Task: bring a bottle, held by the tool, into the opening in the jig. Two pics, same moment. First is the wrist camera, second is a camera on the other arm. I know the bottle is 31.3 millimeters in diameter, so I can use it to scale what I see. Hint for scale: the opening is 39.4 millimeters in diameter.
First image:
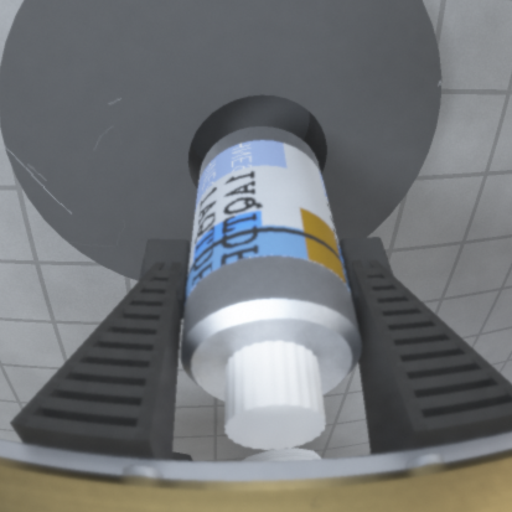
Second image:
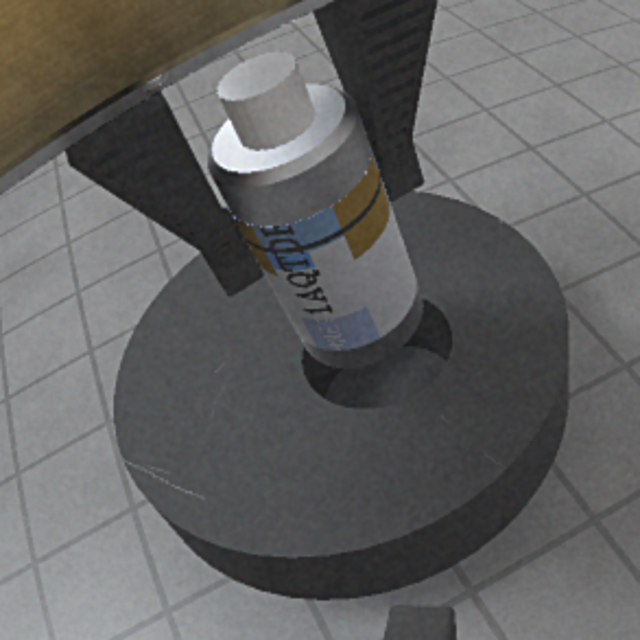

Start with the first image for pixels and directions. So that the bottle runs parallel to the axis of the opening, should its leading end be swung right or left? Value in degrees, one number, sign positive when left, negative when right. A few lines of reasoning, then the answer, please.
Leading end at (259, 175)
50 mm back along its center line: (269, 322)
If it were straight, that would be at (297, 320)
The difference has a component of 27.4 px left
At about 5.45 px/mm, that's 27.4 / 5.45 = 5.0 mm
Its back end leans asin(5.0 / 50) = 6° that way, so its leading end points right
Answer: +6
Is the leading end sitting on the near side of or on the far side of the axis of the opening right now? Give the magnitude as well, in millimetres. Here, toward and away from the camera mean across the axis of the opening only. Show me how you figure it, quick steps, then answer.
The first image: leading end at (259, 175), opening at (258, 159)
The second image: leading end at (363, 321), opening at (376, 346)
Let g be the gap along the axis, d the offset away from the first image's camera, and s the offset to the right in the first image
s ≈ -0.8 mm
In the first image it looks 4.1 mm out along the axis: 0.53 g + 0.85 d = 4.1
In the second image it looks 6.9 mm out along the axis: 0.68 g - 0.64 d + 0.35 s = 6.9
Solving: g = 9.5 mm, d = -1.1 mm
Answer: near side, 1.1 mm
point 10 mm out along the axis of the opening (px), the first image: (264, 179)
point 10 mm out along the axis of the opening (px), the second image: (368, 319)
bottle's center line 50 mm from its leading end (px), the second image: (294, 165)
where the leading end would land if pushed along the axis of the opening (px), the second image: (370, 346)
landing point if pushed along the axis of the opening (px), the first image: (255, 157)
